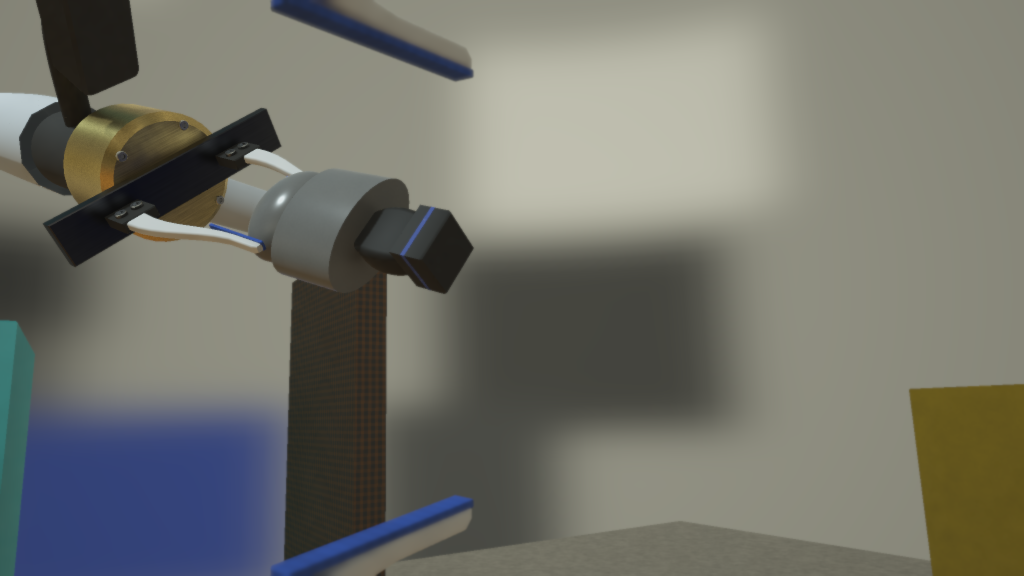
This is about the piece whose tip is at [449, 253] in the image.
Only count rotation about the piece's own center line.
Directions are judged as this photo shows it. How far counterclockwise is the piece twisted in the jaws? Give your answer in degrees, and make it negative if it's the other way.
19
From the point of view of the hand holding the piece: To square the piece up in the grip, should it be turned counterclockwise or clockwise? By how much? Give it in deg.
Counterclockwise, 19 degrees
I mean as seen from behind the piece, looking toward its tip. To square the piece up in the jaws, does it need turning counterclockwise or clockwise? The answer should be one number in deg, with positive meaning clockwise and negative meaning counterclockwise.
-19
